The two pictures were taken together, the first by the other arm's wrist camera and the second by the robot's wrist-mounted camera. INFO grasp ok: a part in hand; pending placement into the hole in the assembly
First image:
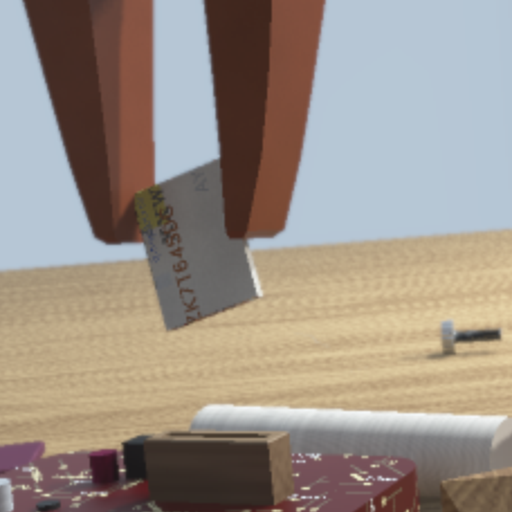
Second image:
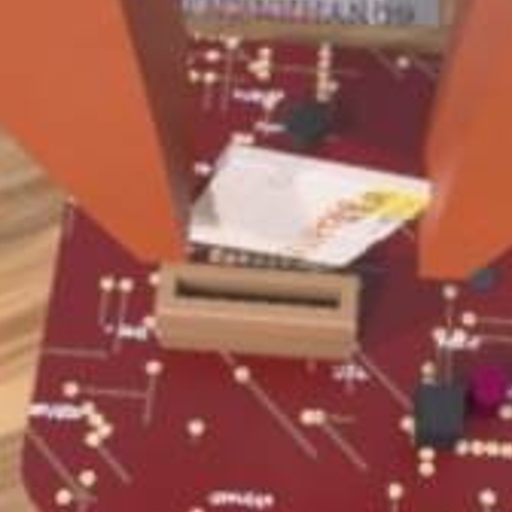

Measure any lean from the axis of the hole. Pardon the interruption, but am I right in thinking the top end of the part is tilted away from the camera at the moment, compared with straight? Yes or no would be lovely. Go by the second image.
No

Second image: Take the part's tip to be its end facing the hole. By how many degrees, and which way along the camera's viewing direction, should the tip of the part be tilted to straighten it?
13° toward the camera

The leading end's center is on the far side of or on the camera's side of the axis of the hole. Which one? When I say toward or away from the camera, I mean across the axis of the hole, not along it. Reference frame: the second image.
camera's side

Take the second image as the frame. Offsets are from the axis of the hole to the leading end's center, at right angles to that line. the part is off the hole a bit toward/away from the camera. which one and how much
toward, 5.0 mm

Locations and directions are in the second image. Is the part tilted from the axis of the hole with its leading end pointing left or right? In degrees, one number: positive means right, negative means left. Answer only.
-16

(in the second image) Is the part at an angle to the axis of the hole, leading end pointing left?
yes

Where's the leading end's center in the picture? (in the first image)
(214, 314)

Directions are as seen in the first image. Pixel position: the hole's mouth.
(215, 435)

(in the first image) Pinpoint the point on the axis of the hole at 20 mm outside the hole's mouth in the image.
(206, 344)

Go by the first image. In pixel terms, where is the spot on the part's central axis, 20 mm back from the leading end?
(191, 227)

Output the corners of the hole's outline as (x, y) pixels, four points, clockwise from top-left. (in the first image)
(160, 436), (169, 432), (271, 434), (263, 438)

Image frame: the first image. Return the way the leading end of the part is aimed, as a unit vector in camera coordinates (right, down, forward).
[0.29, 0.95, -0.14]

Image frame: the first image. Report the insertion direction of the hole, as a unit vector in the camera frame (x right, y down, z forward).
[0.07, 0.99, 0.14]

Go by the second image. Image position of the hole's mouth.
(257, 292)

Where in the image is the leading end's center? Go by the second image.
(256, 243)

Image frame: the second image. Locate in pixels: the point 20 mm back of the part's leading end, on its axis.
(303, 202)

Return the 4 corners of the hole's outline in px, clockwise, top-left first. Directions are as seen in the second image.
(176, 276), (341, 288), (340, 309), (173, 297)

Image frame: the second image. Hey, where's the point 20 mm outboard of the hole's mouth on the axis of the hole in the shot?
(256, 230)

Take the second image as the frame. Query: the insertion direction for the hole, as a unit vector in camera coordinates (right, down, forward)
[-0.03, 0.45, 0.90]

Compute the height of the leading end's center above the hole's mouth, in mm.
25.7

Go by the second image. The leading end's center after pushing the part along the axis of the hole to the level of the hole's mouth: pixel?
(258, 322)

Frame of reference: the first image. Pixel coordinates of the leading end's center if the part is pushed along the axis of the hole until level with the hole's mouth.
(226, 429)
